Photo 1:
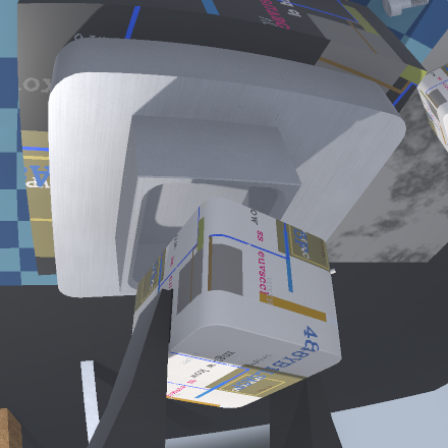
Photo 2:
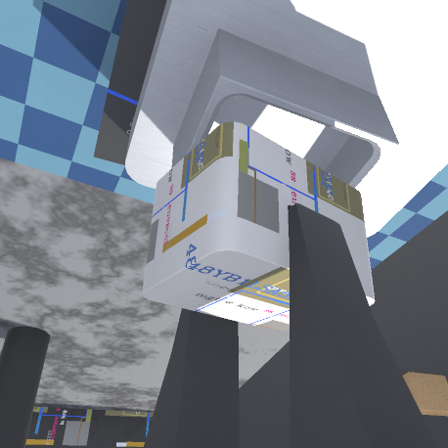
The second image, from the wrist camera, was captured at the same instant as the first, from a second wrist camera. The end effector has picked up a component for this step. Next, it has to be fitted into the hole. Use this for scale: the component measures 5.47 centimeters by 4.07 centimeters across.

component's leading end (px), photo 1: [225, 267]
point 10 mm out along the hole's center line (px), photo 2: [283, 191]
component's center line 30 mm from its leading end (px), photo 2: [260, 280]
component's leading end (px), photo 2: [260, 191]
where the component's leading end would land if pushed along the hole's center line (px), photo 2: [256, 156]
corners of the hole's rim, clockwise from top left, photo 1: [151, 187], [285, 193], [233, 284], [131, 288]
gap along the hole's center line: 17 mm
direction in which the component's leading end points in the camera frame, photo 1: [0.00, -0.89, 0.46]
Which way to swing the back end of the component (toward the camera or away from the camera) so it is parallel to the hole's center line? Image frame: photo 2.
toward
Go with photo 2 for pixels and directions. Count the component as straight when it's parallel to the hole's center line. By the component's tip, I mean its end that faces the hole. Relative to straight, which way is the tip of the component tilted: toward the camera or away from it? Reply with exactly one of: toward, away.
toward
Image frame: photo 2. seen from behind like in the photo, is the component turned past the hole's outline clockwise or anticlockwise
clockwise
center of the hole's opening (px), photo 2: [280, 170]
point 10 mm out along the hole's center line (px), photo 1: [205, 268]
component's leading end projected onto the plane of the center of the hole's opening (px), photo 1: [215, 225]
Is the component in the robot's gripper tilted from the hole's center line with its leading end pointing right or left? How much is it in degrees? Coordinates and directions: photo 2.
right, 6°
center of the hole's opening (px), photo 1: [200, 244]
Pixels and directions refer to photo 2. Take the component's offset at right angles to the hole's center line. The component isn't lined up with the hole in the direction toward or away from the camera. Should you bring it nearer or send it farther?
Farther
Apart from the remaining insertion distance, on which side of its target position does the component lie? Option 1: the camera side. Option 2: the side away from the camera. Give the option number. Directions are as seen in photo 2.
1
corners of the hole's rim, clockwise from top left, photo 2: [228, 93], [382, 149], [317, 225], [184, 190]
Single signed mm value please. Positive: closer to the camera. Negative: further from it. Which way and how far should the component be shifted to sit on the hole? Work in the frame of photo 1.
-9
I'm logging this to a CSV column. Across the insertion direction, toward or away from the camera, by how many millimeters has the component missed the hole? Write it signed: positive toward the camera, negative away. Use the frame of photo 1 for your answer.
9
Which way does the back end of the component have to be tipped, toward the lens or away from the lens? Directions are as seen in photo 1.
Away from the lens
